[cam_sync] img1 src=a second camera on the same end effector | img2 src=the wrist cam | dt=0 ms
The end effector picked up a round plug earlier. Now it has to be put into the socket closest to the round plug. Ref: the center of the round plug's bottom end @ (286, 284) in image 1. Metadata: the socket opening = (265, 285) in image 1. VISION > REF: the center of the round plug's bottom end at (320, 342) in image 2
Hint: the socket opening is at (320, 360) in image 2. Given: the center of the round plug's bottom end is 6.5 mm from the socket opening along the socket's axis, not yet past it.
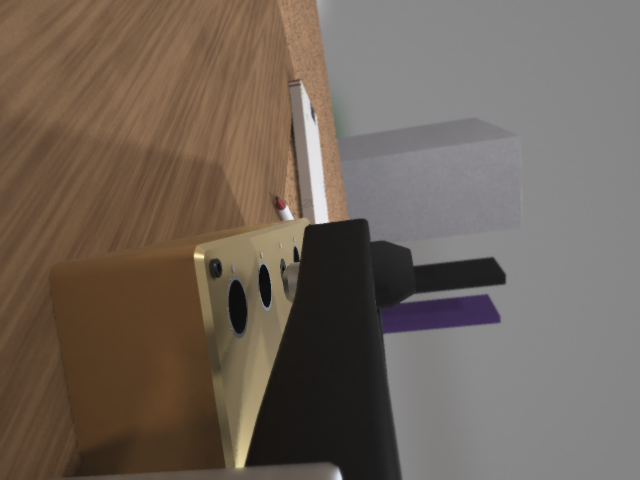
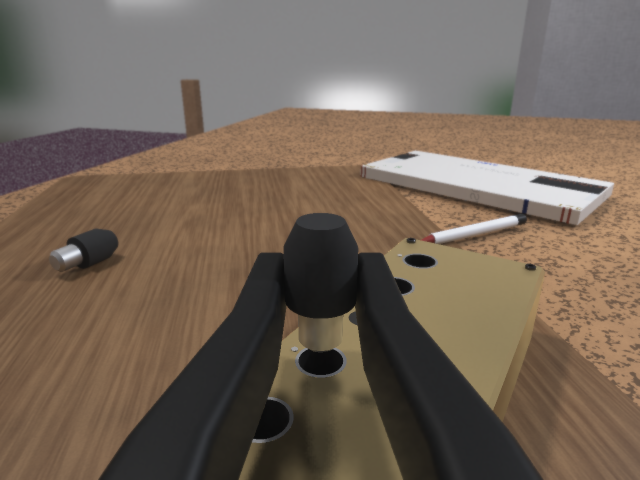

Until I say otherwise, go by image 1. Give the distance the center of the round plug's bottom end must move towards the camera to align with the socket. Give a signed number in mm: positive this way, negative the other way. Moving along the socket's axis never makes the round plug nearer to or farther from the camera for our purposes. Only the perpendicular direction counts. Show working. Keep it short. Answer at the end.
Image 1: tip at (286, 284), socket at (265, 285)
Image 2: tip at (320, 342), socket at (320, 360)
Let g be the gap along the axis, d the offset away from image 1's camera, and s the offset downward in image 1
s ≈ 0.4 mm
In image 1 it looks 6.1 mm out along the axis: 0.96 g + 0.27 d = 6.1
In image 2 it looks -0.1 mm across the axis (right is positive): 0.66 d + 0.75 s = -0.1
Solving: g = 6.5 mm, d = -0.6 mm
Final answer: -0.6
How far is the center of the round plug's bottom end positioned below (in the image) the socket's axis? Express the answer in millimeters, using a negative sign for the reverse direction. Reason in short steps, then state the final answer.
Tip at (286, 284), socket at (265, 285)
Gap along the axis ≈ 6.5 mm
Pushed straight in, it lands at (264, 287)
Its miss has a component of 1.3 px down in the image
Scale that way ≈ 3.42 px/mm
Offset = 1.3 / 3.42 = 0.4 mm
Final answer: +0.4
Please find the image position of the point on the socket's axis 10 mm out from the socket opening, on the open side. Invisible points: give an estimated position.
(298, 282)
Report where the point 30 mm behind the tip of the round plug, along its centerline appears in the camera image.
(390, 273)
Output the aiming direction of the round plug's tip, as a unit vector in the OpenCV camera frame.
[-0.98, 0.12, 0.13]
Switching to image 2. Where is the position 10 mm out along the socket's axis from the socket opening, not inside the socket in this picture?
(320, 330)
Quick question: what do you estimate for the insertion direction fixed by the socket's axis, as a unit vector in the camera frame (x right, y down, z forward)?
[0.00, 0.92, 0.38]
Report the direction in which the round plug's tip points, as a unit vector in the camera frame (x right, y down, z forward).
[0.00, 0.92, 0.38]
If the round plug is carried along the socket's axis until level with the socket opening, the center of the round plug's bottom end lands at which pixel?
(320, 362)
